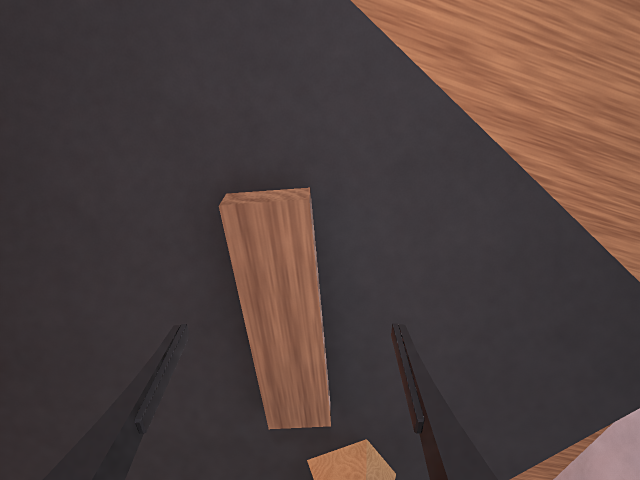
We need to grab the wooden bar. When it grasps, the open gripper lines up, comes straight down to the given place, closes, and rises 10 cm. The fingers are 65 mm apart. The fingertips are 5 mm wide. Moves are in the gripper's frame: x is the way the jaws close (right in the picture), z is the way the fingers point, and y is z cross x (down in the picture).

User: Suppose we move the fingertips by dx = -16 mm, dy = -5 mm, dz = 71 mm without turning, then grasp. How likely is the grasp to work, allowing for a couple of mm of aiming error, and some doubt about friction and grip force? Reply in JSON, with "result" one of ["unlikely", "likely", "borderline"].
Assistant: {"result": "likely"}

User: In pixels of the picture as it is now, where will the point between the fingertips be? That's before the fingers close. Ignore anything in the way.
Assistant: (266, 221)

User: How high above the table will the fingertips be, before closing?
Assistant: 11 mm

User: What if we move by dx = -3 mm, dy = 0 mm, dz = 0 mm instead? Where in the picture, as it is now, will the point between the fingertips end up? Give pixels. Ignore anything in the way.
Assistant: (279, 329)

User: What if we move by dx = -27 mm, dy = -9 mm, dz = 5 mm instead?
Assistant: (205, 296)
